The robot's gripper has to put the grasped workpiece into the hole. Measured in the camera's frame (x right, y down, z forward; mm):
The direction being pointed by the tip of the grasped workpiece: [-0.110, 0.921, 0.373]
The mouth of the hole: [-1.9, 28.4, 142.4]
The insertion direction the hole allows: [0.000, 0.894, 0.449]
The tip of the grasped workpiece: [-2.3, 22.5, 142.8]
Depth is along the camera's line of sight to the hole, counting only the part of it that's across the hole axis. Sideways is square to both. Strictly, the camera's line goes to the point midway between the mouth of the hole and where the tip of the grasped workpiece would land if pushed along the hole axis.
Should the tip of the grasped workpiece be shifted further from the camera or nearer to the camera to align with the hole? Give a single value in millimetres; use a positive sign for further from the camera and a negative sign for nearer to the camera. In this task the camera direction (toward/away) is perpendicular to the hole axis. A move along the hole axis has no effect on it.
-3.1
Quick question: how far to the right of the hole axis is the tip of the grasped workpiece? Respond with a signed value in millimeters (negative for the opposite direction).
-0.4
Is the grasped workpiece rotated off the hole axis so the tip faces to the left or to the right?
Left
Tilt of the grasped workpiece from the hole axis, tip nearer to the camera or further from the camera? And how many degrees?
Nearer, 5°
